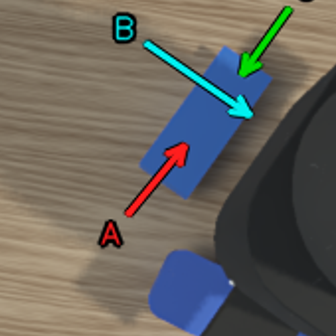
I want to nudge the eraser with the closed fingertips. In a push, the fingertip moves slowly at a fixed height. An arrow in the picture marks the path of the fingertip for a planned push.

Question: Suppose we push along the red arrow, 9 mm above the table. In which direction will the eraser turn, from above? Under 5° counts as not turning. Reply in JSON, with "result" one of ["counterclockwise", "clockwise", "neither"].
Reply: {"result": "neither"}
